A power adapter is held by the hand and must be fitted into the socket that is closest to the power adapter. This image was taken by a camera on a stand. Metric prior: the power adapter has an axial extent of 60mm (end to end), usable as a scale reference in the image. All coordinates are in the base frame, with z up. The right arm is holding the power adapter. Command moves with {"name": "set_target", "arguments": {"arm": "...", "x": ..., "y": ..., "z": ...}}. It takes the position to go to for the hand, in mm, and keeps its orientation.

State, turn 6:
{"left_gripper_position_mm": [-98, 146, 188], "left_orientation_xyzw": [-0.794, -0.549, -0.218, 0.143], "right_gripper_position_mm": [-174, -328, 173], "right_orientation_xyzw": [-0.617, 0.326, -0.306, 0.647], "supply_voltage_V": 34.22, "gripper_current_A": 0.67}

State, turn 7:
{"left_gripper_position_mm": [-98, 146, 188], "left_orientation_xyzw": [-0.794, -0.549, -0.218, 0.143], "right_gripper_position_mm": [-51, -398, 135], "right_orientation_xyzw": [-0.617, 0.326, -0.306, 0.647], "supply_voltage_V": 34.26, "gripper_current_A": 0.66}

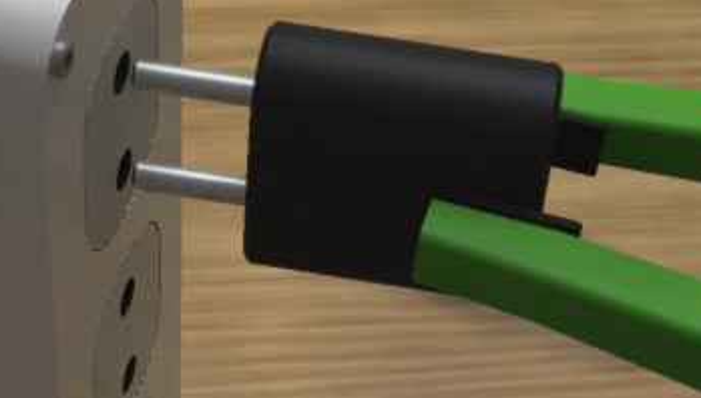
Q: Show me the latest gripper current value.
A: 0.66 A
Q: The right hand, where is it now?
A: [-51, -398, 135]
